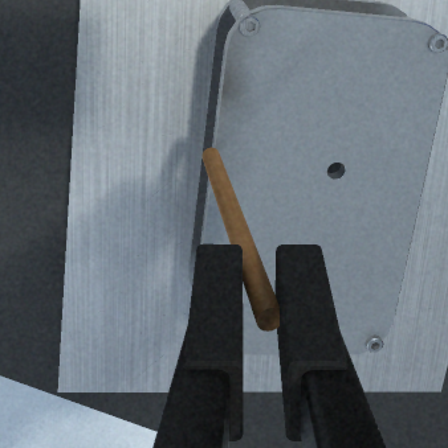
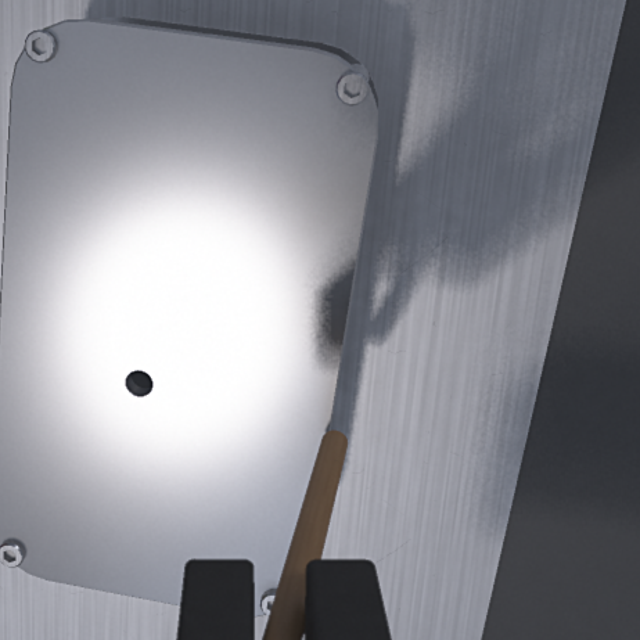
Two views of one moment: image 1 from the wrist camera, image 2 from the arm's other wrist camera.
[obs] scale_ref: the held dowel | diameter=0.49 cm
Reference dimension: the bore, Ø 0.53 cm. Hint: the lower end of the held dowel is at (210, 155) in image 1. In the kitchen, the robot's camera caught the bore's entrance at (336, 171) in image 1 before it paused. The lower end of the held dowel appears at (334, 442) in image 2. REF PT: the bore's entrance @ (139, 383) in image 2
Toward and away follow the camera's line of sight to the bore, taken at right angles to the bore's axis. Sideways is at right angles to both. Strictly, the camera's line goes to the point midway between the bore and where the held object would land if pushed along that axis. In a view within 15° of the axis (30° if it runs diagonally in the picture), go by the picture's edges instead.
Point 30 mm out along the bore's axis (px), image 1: (370, 226)
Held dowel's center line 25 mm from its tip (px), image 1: (227, 201)
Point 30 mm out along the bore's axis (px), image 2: (93, 456)
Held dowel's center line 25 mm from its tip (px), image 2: (316, 510)
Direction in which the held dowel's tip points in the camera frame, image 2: [0.20, -0.25, 0.95]
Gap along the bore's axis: 0.0026 m
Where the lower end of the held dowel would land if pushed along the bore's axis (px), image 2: (335, 436)
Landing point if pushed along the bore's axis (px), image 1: (209, 151)
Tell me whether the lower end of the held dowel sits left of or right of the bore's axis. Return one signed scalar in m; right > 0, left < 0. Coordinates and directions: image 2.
0.0378
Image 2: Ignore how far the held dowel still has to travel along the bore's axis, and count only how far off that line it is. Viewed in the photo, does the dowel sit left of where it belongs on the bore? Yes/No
No
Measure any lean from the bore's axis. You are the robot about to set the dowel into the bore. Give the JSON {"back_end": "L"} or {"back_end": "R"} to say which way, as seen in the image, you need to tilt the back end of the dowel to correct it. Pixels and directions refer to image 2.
{"back_end": "R"}
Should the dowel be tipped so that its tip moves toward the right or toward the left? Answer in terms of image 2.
Its tip should move toward the left.
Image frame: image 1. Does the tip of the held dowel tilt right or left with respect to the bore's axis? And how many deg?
3° left
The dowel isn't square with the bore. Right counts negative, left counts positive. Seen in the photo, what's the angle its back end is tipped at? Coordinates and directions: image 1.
-3°
